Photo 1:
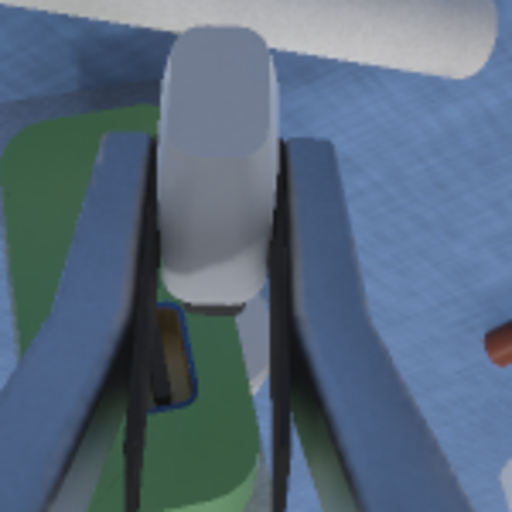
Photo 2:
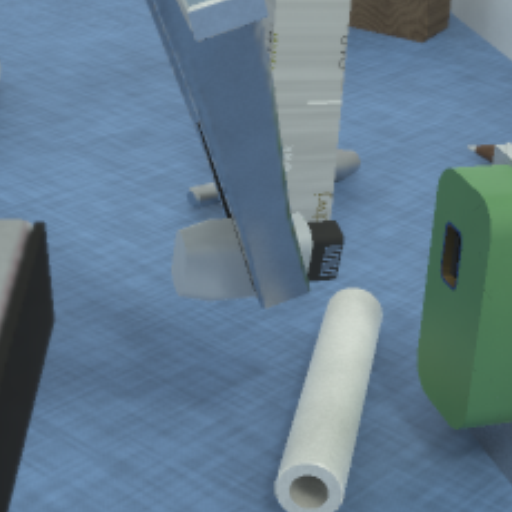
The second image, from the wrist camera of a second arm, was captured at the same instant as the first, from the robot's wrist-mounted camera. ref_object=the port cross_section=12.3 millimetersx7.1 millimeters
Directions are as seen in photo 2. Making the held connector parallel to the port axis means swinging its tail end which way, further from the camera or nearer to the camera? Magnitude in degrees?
0°
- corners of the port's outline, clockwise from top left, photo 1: (120, 315), (176, 304), (195, 399), (135, 411)
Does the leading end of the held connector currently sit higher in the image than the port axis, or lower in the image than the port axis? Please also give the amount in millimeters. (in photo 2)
3.3 mm higher
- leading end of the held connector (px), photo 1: (215, 263)
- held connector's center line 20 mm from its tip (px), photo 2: (242, 257)
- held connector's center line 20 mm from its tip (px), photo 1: (217, 168)
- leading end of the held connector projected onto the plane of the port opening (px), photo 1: (212, 347)
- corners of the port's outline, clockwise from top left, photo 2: (447, 222), (461, 236), (454, 289), (441, 274)
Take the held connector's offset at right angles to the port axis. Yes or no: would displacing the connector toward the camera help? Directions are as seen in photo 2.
Yes
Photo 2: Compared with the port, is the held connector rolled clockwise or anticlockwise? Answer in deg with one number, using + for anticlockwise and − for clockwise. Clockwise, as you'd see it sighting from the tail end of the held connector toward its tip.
-13
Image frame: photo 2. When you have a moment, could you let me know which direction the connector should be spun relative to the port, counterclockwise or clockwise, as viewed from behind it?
Counterclockwise
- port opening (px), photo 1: (156, 356)
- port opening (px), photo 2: (451, 255)
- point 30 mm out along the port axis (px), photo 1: (149, 245)
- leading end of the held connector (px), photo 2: (335, 249)
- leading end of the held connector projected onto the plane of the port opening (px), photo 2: (438, 241)
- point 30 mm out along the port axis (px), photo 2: (316, 267)
